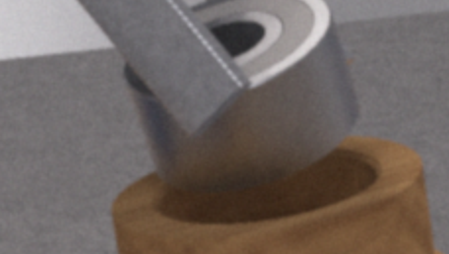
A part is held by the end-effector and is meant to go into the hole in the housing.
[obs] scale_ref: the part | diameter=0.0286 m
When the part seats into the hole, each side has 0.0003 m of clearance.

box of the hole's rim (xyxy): [157, 149, 376, 222]
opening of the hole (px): (267, 184)
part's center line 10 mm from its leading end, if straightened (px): (245, 60)
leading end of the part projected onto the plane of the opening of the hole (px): (262, 172)
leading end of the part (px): (256, 132)
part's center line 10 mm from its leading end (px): (235, 68)
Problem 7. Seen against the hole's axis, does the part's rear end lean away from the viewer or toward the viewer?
toward
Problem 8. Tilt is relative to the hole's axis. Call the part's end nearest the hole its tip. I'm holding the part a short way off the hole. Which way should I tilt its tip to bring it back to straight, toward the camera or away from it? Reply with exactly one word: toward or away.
toward
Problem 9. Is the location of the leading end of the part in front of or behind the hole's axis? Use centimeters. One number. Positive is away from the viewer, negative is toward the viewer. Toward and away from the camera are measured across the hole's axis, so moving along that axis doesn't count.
0.6
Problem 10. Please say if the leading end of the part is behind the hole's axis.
yes
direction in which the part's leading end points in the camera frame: [0.25, 0.87, 0.42]
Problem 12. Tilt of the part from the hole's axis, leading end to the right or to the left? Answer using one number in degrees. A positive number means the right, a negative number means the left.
9
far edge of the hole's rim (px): (262, 153)
